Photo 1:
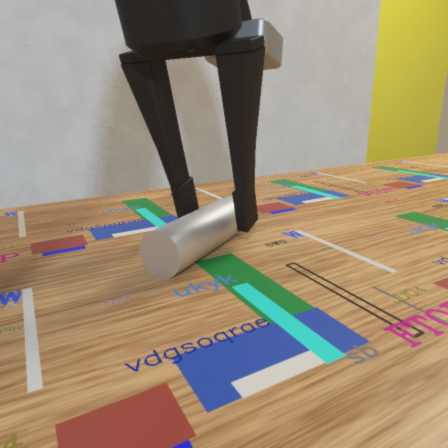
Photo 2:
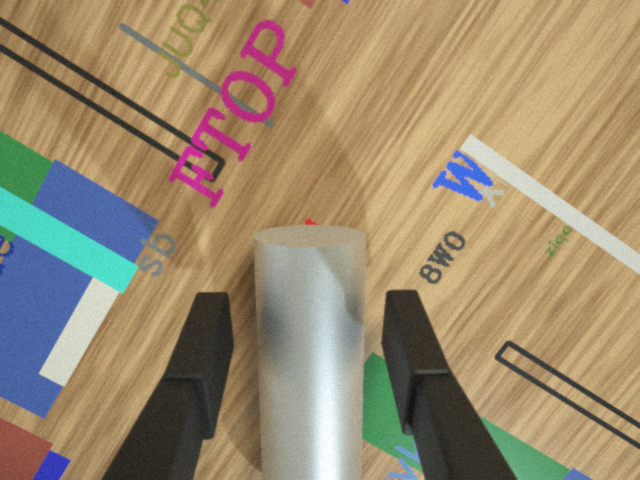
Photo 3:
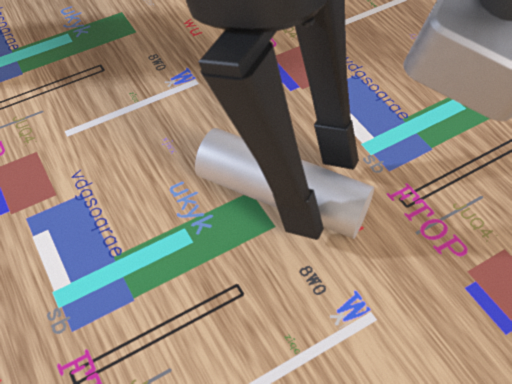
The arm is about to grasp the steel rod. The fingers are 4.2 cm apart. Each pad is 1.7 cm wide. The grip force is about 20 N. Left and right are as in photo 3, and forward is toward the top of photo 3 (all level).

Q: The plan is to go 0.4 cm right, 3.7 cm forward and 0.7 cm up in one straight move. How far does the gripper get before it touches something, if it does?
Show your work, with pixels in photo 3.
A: Path of the gripper's tip: [323, 194] to [327, 135]
Height above the table: 1.6 cm to 2.3 cm
After 0.6 cm, a finger hits the steel rod at [294, 209].
Answer: About 0.6 cm
